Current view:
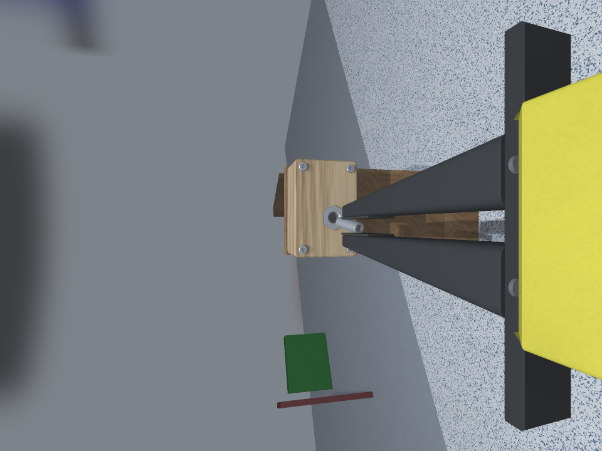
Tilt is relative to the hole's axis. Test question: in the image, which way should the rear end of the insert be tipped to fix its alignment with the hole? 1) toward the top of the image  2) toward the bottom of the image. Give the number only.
1
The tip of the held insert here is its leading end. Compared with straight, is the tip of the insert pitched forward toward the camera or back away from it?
The tip is pitched forward toward the camera.
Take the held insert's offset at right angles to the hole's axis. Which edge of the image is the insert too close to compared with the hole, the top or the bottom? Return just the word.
bottom
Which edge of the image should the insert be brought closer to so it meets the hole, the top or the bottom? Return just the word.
top
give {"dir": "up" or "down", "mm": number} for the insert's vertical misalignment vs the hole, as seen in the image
{"dir": "down", "mm": 3.2}
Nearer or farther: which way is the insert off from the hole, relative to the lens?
Farther
